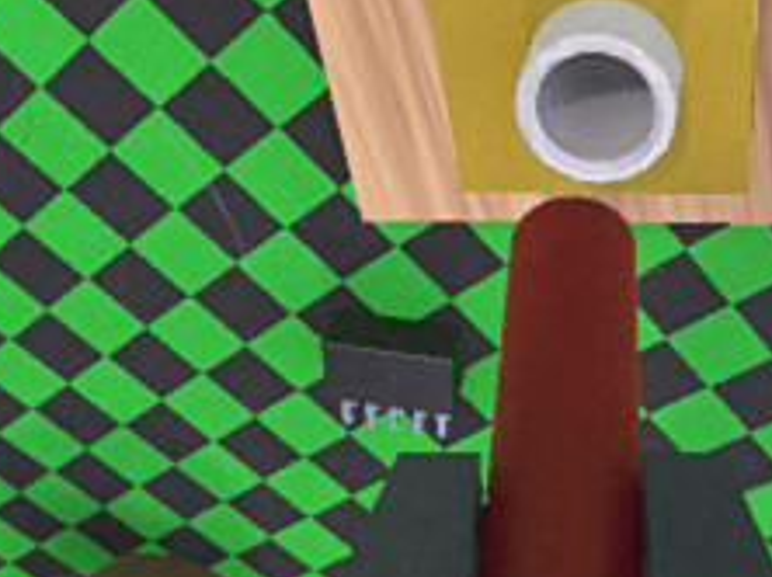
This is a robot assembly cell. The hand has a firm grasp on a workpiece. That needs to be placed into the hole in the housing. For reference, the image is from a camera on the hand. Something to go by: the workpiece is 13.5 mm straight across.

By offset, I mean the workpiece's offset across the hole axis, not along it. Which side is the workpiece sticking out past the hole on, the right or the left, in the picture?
right
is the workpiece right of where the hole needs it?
yes
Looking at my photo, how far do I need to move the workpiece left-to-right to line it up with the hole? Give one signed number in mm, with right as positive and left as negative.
-1.1 mm
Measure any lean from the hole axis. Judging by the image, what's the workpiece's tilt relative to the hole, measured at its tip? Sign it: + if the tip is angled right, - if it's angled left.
-6°
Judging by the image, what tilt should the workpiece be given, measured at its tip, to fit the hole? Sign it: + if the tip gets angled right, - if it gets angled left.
6°
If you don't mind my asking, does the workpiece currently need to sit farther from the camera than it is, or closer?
closer
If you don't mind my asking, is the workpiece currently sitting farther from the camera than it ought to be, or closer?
farther
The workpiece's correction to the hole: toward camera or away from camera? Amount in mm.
Toward camera, 4.9 mm.
